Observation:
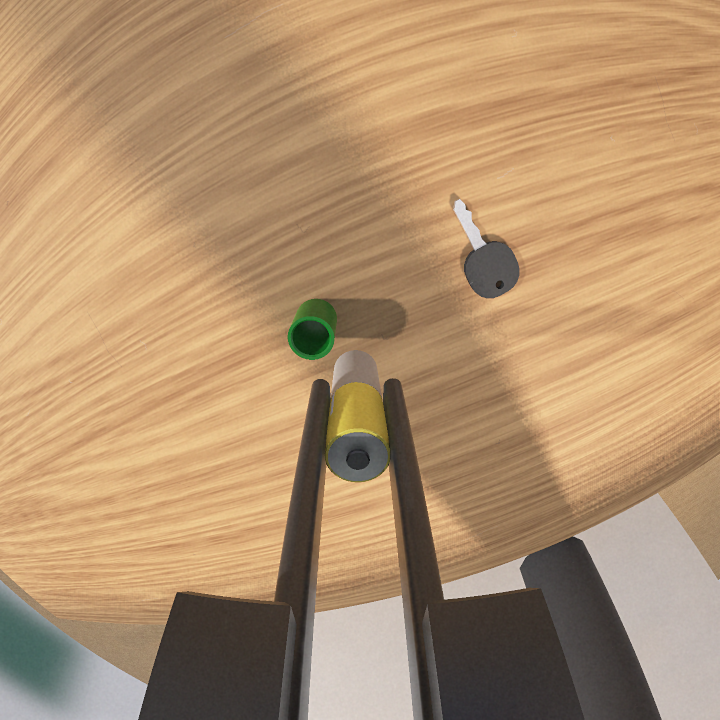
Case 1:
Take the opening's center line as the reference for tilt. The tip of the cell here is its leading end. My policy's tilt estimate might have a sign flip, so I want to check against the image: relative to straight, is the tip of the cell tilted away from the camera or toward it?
The tip is tilted away from the camera.
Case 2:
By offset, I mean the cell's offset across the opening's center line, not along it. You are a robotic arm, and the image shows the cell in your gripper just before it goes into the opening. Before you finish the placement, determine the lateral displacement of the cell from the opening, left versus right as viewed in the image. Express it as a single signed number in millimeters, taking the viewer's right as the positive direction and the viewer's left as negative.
+17.4 mm
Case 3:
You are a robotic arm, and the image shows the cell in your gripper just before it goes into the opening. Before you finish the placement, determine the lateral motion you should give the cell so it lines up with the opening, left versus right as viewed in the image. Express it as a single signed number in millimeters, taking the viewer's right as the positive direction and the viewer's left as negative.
-17.4 mm
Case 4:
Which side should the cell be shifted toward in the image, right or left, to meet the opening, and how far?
Left, 17.4 mm
